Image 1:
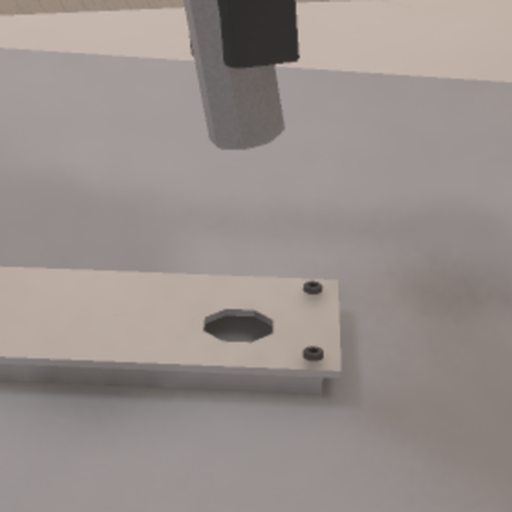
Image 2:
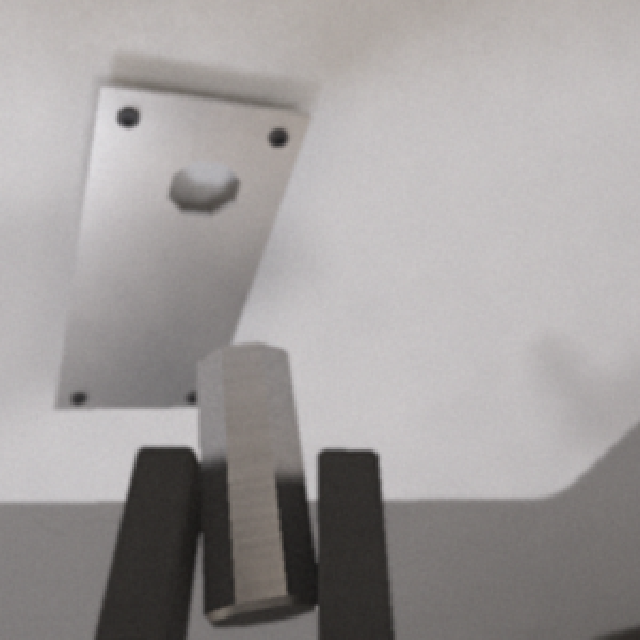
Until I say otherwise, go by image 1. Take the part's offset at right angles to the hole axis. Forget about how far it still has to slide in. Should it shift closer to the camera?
No

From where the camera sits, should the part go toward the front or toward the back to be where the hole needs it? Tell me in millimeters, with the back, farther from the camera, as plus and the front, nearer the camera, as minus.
+2 mm

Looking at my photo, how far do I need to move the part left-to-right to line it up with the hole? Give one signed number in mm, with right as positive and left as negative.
-1 mm

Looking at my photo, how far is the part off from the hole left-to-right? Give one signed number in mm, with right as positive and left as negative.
+1 mm

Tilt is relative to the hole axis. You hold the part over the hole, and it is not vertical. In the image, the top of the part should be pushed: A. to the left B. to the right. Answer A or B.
B
